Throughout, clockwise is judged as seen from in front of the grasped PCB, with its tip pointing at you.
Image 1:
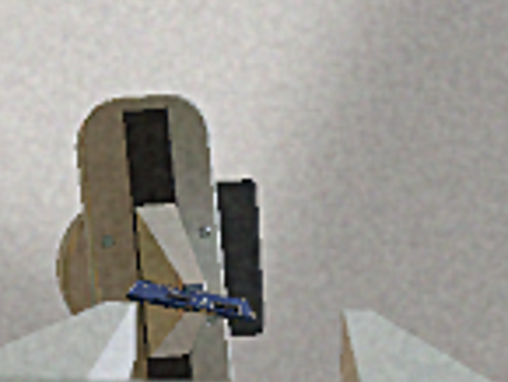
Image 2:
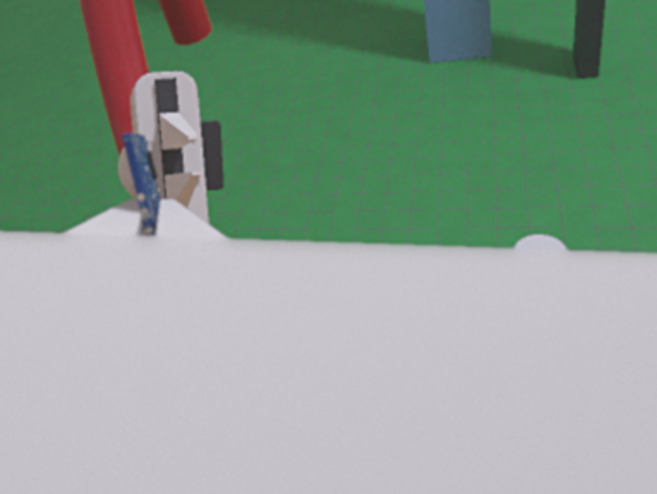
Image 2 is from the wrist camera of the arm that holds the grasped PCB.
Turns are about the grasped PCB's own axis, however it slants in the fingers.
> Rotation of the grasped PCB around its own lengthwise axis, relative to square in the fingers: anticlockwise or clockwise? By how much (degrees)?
clockwise, 16 degrees
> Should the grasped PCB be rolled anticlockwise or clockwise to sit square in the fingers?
anticlockwise
